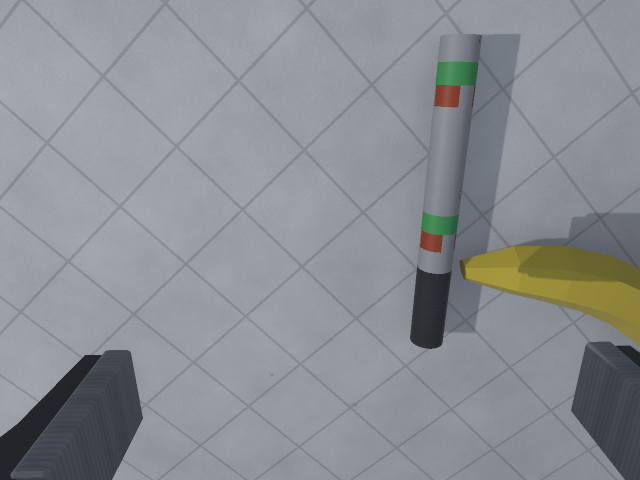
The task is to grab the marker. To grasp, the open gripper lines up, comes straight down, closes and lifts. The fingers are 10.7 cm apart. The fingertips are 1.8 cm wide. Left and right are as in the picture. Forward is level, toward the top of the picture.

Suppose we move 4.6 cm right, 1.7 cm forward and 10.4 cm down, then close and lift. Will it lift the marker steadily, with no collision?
Yes
